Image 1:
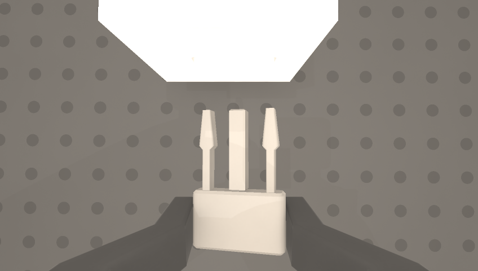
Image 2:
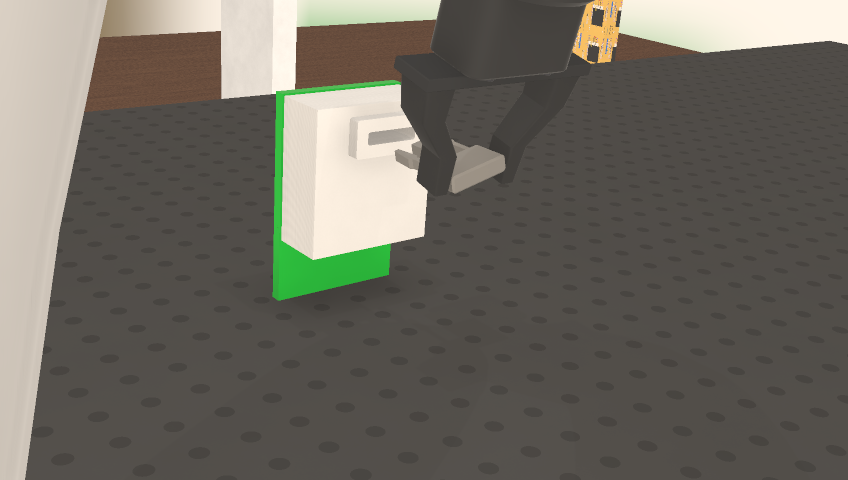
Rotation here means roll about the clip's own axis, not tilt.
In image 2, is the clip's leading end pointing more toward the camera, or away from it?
away

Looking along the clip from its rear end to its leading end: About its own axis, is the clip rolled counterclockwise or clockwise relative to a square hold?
counterclockwise

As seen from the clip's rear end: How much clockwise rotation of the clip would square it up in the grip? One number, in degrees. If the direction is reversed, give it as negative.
13
